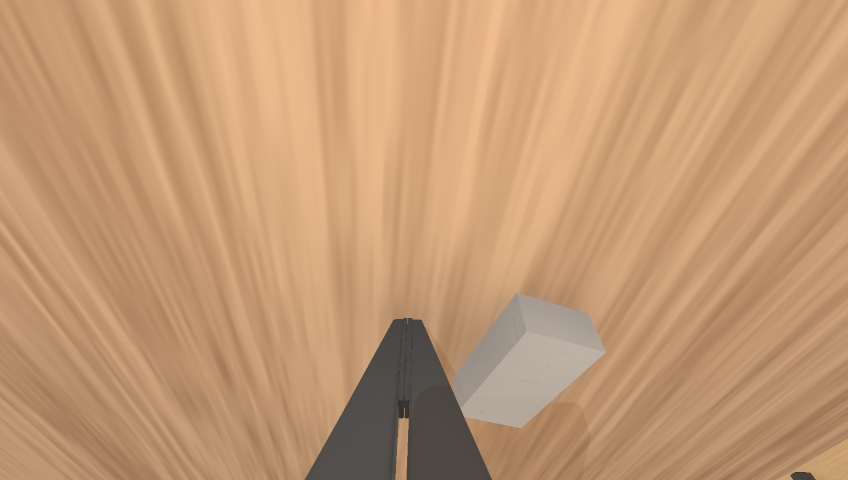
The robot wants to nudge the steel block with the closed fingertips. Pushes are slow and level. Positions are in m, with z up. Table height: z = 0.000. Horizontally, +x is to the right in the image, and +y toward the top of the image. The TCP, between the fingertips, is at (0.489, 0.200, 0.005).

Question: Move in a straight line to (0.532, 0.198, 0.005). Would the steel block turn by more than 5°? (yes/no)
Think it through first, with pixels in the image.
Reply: The push goes from (407, 327) to (526, 332).
In the image, it goes mostly right.
The center of mass is at (518, 366). Projected to the push's height, it's at (517, 358).
The push's line passes above the center of mass.
Pushing right, above the center of mass, turns it clockwise.
Answer: yes
